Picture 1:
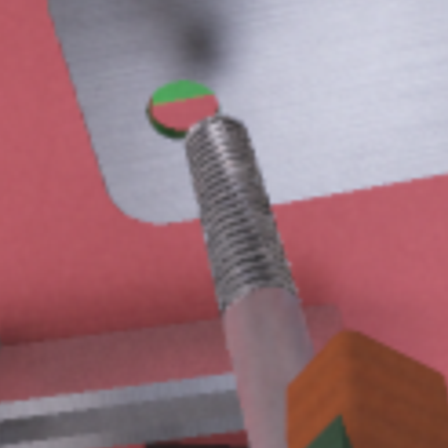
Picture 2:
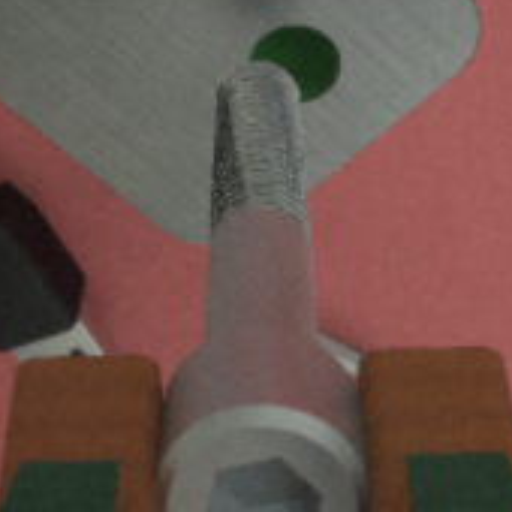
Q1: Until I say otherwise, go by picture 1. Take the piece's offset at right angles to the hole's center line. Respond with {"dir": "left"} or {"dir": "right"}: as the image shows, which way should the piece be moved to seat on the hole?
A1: {"dir": "left"}
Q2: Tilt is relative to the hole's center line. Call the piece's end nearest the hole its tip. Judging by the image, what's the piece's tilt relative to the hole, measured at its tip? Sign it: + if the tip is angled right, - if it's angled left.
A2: -7.8°
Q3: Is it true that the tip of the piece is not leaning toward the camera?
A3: No
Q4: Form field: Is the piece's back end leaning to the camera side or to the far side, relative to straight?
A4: The back end leans 4.4° to the far side.
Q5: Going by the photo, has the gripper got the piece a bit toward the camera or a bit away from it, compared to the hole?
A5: A bit toward the camera, 2.0 mm.
